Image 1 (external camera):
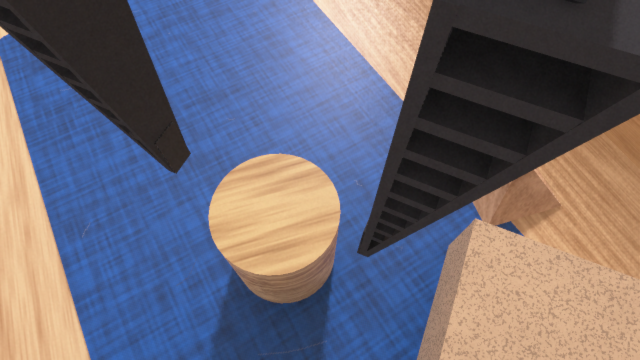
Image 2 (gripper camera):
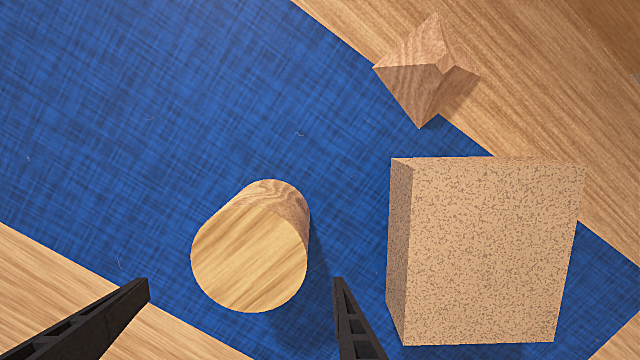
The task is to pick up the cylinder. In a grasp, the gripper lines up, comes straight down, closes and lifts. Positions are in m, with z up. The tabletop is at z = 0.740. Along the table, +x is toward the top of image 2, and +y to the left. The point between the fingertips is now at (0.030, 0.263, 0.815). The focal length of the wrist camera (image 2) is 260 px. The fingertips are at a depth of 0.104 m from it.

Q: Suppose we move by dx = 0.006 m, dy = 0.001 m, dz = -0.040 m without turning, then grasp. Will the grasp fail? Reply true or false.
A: false

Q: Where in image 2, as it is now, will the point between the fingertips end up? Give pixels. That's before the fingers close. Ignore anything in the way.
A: (258, 233)
